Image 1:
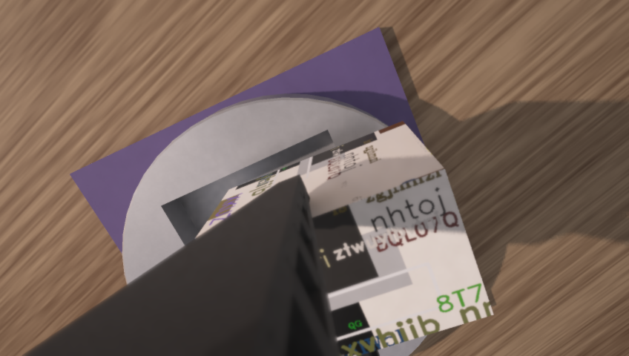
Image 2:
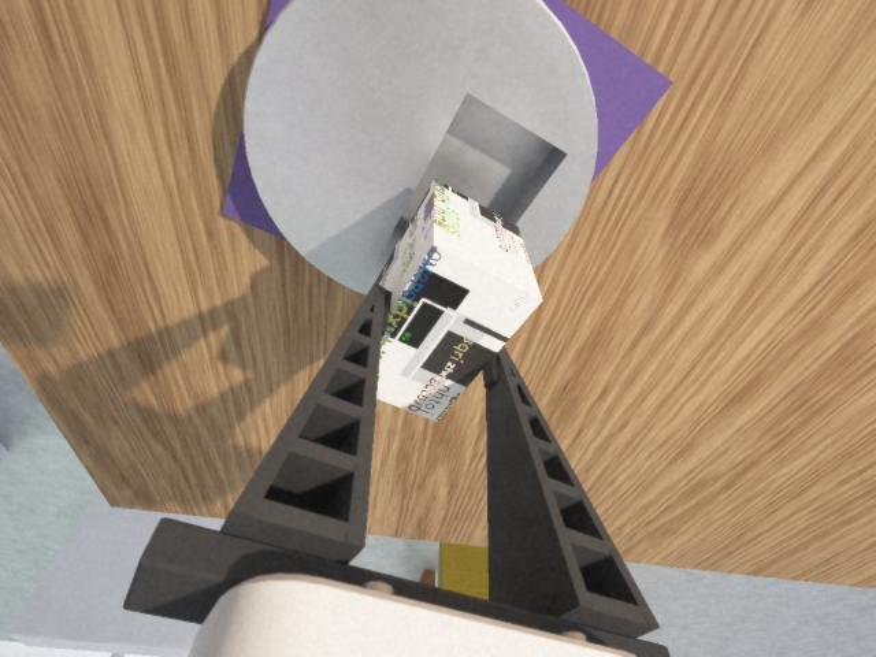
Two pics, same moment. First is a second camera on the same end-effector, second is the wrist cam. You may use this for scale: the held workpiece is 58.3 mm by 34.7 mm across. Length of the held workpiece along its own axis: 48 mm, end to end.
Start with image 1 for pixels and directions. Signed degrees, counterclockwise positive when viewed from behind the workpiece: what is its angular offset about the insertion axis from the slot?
-2
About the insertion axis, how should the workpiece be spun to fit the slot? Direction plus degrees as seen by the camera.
CCW 2°
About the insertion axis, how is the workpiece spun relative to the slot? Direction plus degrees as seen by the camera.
CW 2°
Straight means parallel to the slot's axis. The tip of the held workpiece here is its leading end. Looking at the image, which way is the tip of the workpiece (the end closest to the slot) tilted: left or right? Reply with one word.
right
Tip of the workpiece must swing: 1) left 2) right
1
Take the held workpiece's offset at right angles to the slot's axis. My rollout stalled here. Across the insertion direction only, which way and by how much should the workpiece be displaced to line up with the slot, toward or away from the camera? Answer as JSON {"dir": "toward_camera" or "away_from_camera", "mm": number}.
{"dir": "away_from_camera", "mm": 9}
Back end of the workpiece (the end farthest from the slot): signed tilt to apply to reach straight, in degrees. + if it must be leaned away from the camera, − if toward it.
-3°
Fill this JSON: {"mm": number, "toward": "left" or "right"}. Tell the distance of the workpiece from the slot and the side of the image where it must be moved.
{"mm": 22, "toward": "left"}
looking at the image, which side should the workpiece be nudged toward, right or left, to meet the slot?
left
